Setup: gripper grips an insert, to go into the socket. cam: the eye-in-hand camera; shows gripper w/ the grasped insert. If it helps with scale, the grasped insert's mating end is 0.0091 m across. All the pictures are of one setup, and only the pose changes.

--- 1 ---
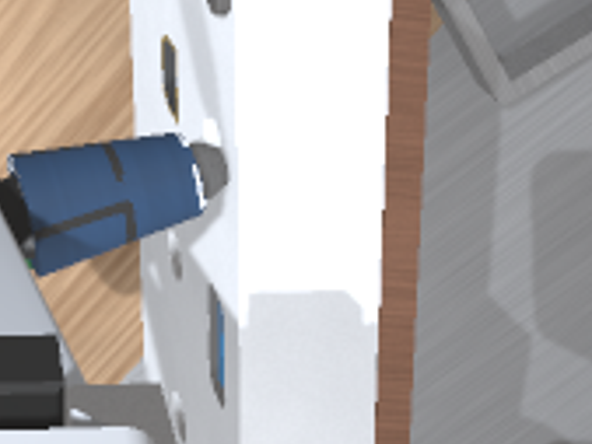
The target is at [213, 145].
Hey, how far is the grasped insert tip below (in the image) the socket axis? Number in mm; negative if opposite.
3
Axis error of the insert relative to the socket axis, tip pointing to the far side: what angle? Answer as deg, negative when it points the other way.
2
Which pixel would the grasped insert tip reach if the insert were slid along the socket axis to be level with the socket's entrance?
[224, 164]
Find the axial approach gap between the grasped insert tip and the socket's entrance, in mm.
1

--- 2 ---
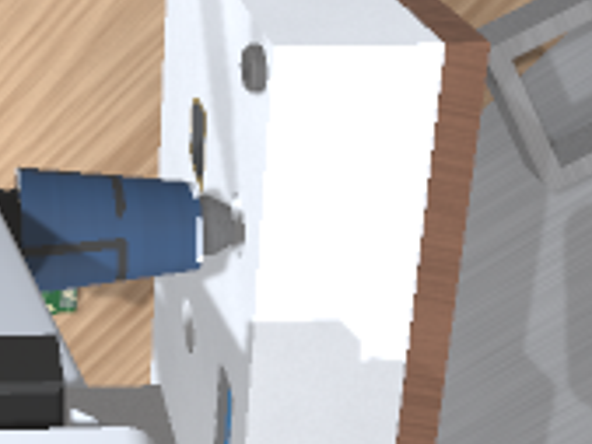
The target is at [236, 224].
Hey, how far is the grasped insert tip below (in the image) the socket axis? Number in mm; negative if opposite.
0
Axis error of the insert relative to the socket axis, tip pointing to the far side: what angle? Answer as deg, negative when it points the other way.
0
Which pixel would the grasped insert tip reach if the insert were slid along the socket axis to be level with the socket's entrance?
[236, 224]
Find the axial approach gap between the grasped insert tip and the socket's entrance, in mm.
1

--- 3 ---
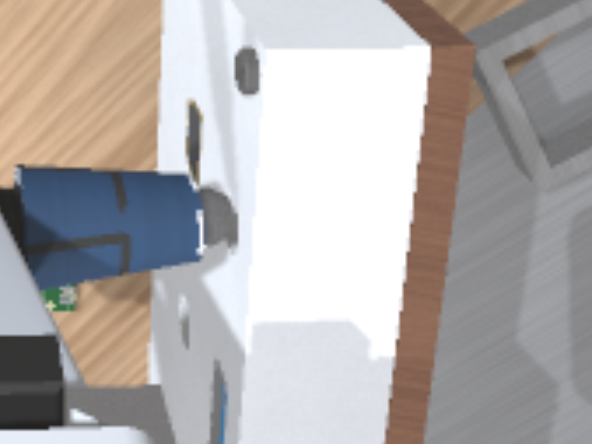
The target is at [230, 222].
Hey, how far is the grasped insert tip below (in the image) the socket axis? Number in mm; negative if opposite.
-1
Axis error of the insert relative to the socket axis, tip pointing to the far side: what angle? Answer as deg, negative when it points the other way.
2
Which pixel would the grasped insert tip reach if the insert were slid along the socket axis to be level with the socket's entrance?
[235, 214]
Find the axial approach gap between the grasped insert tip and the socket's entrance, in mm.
1

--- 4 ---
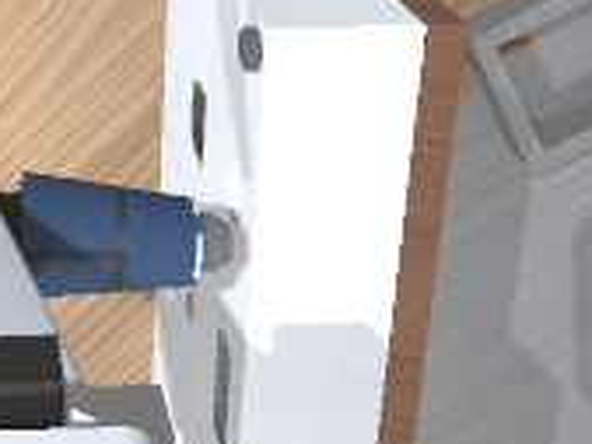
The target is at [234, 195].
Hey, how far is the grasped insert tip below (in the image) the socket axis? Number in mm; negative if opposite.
7
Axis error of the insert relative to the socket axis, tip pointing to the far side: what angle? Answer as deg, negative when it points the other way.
1
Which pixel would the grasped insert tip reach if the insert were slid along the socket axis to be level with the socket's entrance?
[255, 242]
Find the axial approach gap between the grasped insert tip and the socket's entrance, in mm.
4

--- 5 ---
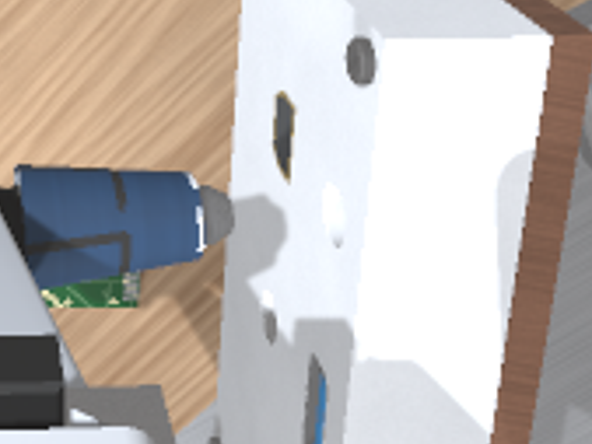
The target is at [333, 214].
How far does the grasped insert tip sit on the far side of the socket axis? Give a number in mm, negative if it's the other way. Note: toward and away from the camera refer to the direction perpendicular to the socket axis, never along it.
-1
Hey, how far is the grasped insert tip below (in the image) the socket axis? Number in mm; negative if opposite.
-1
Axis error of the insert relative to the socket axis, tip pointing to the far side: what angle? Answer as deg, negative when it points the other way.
1
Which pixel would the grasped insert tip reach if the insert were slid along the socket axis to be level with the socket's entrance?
[336, 210]
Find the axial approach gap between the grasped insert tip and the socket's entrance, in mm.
17

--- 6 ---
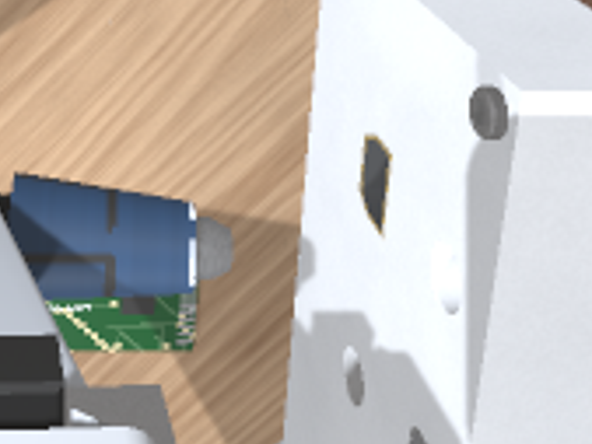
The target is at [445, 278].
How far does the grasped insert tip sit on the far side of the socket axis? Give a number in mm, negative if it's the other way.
8
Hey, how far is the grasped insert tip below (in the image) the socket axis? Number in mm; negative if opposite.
-5
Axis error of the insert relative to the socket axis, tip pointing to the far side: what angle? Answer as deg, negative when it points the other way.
-7
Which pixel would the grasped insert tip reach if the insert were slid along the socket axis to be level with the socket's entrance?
[418, 244]
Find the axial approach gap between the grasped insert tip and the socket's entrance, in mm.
28

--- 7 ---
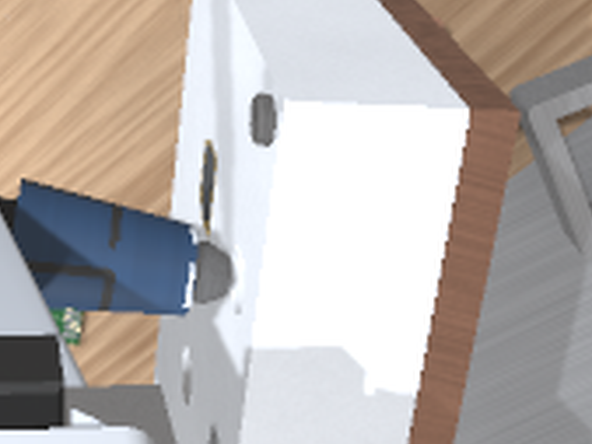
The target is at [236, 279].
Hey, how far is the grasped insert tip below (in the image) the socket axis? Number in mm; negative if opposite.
0
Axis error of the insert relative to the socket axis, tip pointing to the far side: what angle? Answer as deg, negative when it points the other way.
-2
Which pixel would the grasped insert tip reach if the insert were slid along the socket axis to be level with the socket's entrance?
[229, 276]
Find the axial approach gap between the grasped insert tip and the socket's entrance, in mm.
0

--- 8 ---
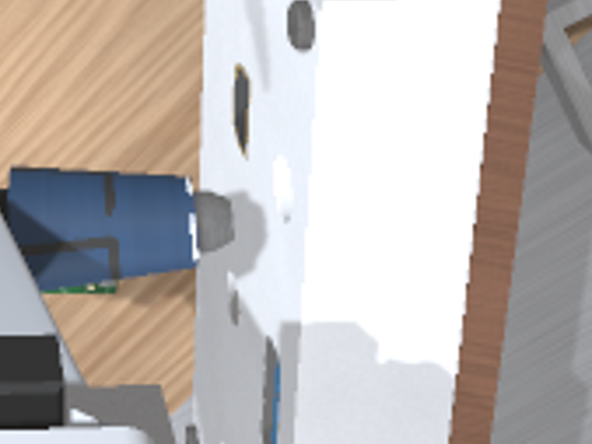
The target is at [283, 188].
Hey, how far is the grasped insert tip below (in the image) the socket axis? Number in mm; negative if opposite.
4
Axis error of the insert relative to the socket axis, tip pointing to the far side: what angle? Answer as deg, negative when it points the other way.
-6
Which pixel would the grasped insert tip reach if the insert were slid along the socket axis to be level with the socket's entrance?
[285, 218]
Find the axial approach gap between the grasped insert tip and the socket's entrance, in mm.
8
